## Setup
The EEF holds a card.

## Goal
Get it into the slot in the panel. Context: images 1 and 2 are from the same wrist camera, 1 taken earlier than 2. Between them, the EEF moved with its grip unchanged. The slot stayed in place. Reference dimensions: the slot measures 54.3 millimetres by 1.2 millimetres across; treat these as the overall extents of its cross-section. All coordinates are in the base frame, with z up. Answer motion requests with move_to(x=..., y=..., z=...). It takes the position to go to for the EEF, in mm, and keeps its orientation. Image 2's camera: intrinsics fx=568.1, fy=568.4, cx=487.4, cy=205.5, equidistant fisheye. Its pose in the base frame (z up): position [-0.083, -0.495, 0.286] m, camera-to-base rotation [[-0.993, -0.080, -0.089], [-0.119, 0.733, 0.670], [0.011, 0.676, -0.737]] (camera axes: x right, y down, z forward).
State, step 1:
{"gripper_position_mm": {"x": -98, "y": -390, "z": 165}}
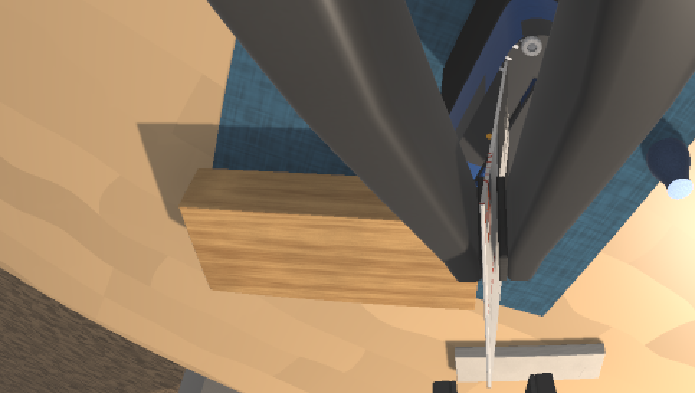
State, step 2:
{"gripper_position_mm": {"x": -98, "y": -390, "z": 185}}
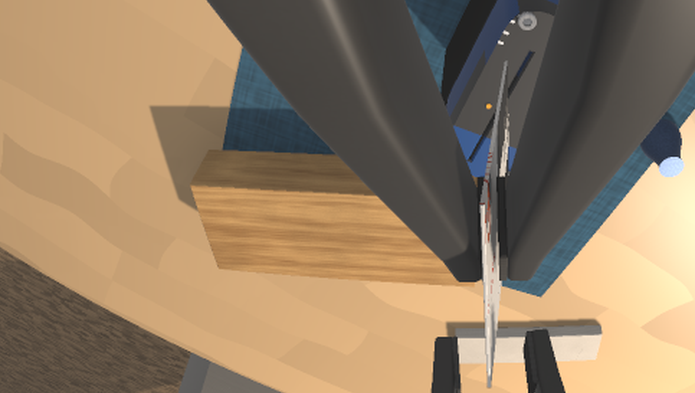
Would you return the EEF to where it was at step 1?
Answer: move_to(x=-98, y=-390, z=165)
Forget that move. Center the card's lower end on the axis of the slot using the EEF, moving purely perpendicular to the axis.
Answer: move_to(x=-96, y=-385, z=185)
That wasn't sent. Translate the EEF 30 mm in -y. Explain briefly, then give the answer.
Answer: Now at {"x": -98, "y": -390, "z": 185}
Move by {"x": 0, "y": -30, "z": 0}
x: -98 + 0 = -98
y: -390 - 30 = -420
z: 185 + 0 = 185
Answer: move_to(x=-98, y=-420, z=185)
